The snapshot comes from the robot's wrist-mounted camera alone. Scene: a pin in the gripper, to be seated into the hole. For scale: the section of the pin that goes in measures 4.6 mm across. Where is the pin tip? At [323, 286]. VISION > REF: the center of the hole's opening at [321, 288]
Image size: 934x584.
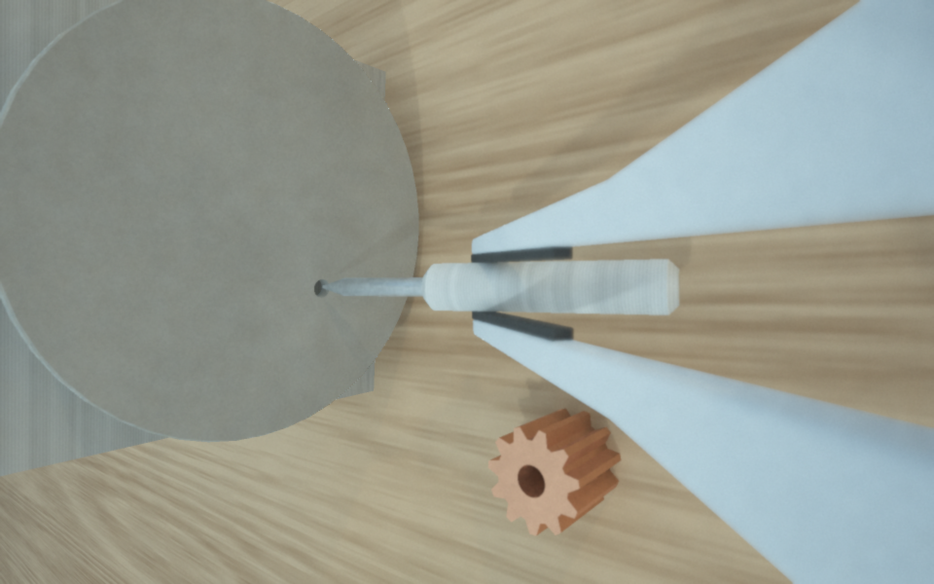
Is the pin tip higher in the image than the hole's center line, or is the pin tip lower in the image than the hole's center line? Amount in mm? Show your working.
Leading end at [323, 286], hole at [321, 288]
Gap along the axis ≈ 2.3 mm
Pushed straight in, it lands at [317, 286]
Its miss has a component of 1.6 px up in the image
Scale that way ≈ 3.73 px/mm
Offset = 1.6 / 3.73 = 0.4 mm
=> Higher, 0.4 mm
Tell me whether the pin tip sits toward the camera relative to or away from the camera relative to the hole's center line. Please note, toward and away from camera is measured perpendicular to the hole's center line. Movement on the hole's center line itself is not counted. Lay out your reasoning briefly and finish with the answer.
Leading end at [323, 286], hole at [321, 288]
Gap along the axis ≈ 2.3 mm
Pushed straight in, it lands at [317, 286]
Its miss has a component of 4.3 px toward the camera
Scale that way ≈ 3.1 px/mm
Offset = 4.3 / 3.1 = 1.4 mm
=> Toward
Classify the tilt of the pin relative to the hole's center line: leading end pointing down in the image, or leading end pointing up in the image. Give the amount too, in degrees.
Down, 6°
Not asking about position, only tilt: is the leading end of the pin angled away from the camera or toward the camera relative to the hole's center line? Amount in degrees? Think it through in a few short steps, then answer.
If it were straight, the pin would be seen about 37° from end-on
It's seen about 52° from end-on
Its back end leans 52 - 37 = 15° away from the camera, so its leading end points toward the camera
=> Toward, 15°
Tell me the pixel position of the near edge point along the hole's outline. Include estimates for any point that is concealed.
[314, 287]
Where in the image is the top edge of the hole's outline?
[323, 279]
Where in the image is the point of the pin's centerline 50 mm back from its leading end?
[500, 287]
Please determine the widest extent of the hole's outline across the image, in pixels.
19 px
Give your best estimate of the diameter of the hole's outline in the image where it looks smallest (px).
15 px
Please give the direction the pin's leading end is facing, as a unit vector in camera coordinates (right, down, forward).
[-0.92, 0.01, 0.40]
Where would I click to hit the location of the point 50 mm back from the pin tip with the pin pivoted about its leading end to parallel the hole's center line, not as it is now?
[470, 306]
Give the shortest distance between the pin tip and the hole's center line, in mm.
1.5 mm
